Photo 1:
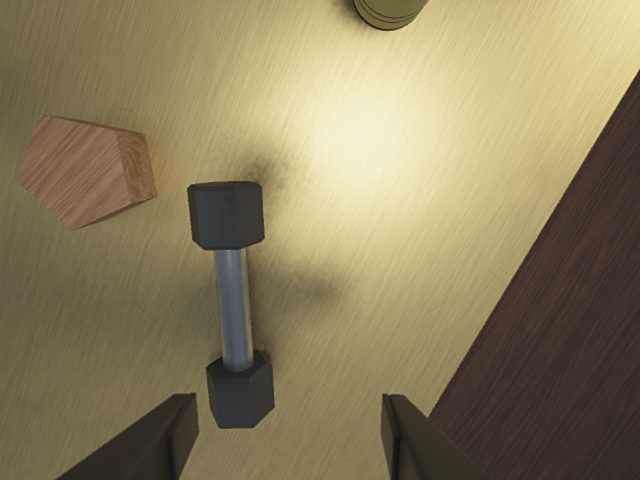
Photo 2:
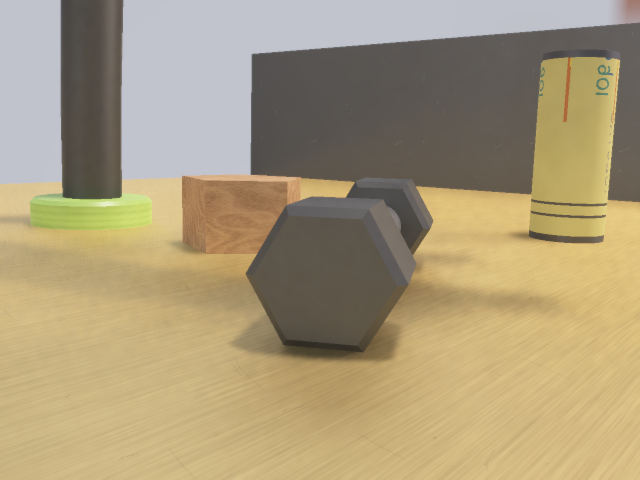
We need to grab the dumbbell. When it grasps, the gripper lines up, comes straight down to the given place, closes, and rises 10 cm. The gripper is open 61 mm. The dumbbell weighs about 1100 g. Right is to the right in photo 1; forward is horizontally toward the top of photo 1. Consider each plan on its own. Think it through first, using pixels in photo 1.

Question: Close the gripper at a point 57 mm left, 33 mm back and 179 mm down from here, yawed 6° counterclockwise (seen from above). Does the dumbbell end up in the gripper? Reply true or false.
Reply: Open fingertips: [201, 302] and [275, 296]
Their height above the table: 7 mm
Way in: clear.
The fingers overlap it by 28 mm from their tips.
Width at the pads: 24 mm
Once gripped, the pads press on it about 5° from head-on.
Weight: about 1100 g
Center of mass: [233, 305], 2 mm horizontally from the middle of where it's gripped
The pads can hold that.
Answer: true

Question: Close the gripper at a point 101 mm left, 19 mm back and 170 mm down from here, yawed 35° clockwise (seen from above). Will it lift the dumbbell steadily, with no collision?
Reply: Open fingertips: [145, 265] and [212, 307]
Their height above the table: 16 mm
Way in: a finger hits the dumbbell at [220, 313].
Answer: No.

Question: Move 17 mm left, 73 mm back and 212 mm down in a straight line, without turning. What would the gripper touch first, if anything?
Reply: Path of the gripper's tip: [289, 412] to [290, 325]
Height above the table: 187 mm to -25 mm
After 163 mm, a finger hits the dumbbell at [241, 344].
Answer: The dumbbell

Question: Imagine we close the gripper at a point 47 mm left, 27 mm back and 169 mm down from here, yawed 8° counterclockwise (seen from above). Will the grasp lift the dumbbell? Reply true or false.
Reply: Open fingertips: [210, 301] and [286, 291]
Their height above the table: 18 mm
Way in: clear.
The fingers overlap it by 18 mm from their tips.
Width at the pads: 25 mm
Once gripped, the pads press on it about 5° from head-on.
Weight: about 1100 g
Center of mass: [233, 305], 3 mm horizontally from the middle of where it's gripped
The pads can hold that.
Answer: true

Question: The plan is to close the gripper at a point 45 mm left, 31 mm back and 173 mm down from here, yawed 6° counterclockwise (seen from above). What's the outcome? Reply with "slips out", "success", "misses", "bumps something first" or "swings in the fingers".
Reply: Open fingertips: [213, 302] and [289, 296]
Their height above the table: 13 mm
Way in: clear.
The fingers overlap it by 22 mm from their tips.
Width at the pads: 24 mm
Once gripped, the pads press on it head-on.
Weight: about 1100 g
Center of mass: [233, 305], 0 mm horizontally from the middle of where it's gripped
The pads can hold that.
Answer: success
